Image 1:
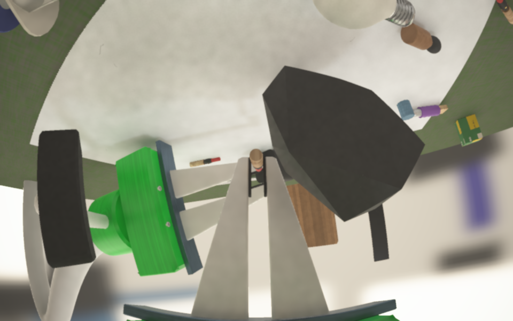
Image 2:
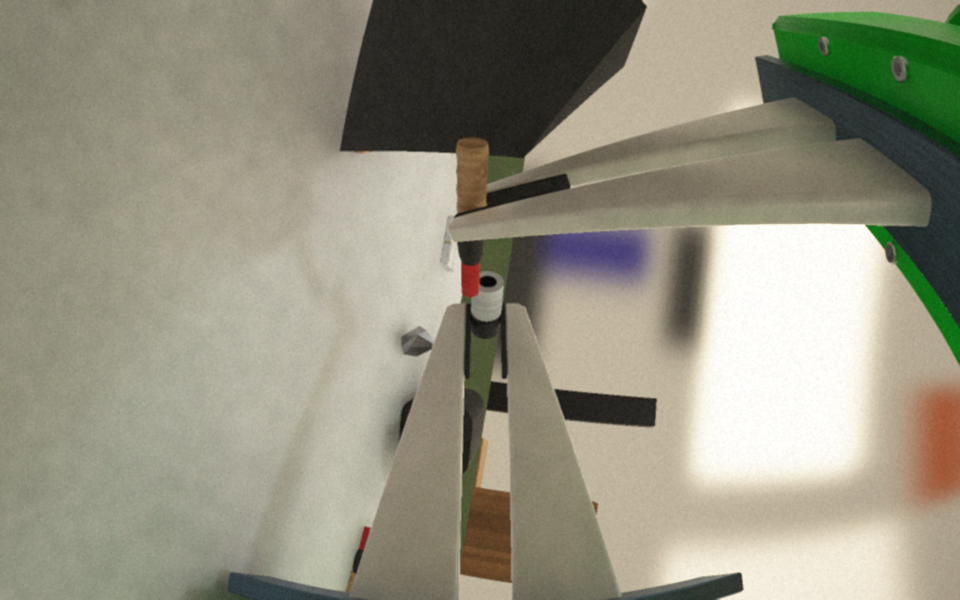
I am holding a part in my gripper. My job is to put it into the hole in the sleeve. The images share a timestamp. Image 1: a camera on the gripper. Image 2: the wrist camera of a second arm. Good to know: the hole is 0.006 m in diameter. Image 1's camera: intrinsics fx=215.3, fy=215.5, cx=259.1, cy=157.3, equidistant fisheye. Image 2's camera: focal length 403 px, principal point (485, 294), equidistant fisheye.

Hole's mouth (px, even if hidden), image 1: (269, 172)
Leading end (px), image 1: (258, 168)
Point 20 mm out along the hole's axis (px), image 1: (270, 168)
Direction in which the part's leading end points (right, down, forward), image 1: [0.03, 0.21, 0.98]
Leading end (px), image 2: (470, 291)
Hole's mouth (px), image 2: (487, 281)
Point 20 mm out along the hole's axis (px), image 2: (490, 230)
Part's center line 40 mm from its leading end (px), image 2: (472, 171)
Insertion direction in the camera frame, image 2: [-0.04, 0.73, 0.68]
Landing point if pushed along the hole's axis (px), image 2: (470, 297)
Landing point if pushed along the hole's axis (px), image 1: (258, 168)
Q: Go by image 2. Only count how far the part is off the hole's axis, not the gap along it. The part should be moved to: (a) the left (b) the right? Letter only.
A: b
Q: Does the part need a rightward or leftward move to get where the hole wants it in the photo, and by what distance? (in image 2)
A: Rightward, 5.4 mm
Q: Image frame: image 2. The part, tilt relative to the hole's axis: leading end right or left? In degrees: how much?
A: 0°
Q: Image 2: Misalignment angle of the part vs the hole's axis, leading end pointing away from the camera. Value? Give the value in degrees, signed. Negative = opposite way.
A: 0
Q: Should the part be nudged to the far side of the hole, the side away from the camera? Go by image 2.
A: Yes
